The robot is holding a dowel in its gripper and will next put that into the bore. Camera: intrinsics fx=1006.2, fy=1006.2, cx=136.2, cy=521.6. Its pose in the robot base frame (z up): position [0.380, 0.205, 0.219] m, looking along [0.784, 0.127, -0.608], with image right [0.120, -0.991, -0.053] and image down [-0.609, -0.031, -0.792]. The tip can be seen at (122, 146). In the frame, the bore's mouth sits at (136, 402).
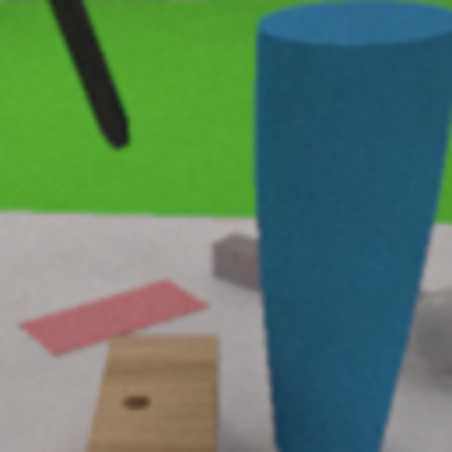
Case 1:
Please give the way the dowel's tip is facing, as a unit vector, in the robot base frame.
[-0.02, -0.32, -0.95]
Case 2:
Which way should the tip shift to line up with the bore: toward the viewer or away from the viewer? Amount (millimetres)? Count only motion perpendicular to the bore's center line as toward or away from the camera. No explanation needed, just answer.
toward, 3.6 mm
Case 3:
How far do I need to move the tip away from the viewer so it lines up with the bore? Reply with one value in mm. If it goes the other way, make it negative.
-3.6
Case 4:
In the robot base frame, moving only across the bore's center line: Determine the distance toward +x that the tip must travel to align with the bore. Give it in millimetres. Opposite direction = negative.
-3.6
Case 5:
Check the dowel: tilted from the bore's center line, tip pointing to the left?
no
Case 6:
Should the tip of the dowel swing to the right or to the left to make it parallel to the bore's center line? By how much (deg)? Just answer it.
left, 18.4°
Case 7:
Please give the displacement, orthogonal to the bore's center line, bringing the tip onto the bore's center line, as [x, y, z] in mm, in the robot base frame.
[-3.6, -0.2, 0.0]
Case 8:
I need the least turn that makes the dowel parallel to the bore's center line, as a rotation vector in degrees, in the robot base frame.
[19, -1, 0]
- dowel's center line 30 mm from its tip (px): (72, 18)
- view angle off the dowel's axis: 77.6°
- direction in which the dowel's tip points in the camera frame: [0.37, 0.77, 0.52]
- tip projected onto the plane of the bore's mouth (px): (137, 395)
